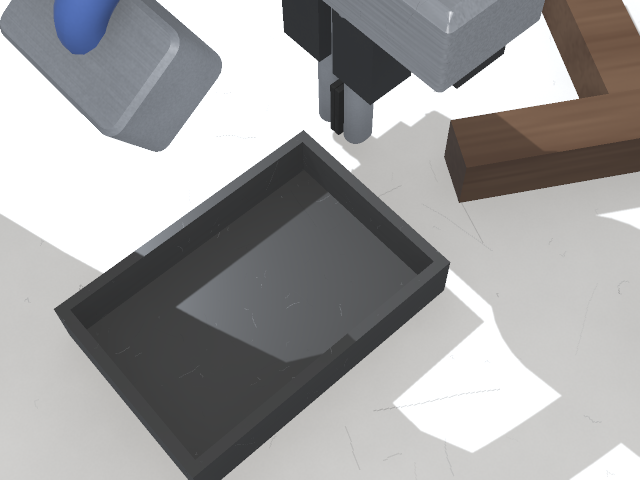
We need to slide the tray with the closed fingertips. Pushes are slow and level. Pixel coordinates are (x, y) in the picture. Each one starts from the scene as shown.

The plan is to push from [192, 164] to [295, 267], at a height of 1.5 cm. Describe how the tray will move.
It slides, and turns clockwise by about 30° (seen from above).

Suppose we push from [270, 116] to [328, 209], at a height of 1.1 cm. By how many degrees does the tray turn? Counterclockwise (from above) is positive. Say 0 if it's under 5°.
-26

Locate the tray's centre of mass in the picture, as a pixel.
[257, 304]

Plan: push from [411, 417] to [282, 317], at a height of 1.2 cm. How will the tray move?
It slides along with almost no turn.

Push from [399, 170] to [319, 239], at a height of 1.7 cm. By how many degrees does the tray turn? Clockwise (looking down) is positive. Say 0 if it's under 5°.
0

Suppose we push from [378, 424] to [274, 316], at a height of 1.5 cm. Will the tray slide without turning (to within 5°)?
Yes.

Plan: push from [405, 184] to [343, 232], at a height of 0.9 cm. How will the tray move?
It slides along with almost no turn.

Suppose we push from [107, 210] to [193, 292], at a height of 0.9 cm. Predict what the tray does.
It slides, and turns counterclockwise by about 15° (seen from above).

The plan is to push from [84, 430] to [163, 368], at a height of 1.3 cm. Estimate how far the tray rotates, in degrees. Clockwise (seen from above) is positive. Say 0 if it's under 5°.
0

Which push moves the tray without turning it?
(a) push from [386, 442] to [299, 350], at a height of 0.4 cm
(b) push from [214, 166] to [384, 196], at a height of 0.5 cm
(a)

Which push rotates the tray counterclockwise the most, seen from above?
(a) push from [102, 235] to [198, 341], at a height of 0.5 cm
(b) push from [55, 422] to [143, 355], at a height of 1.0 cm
(a)
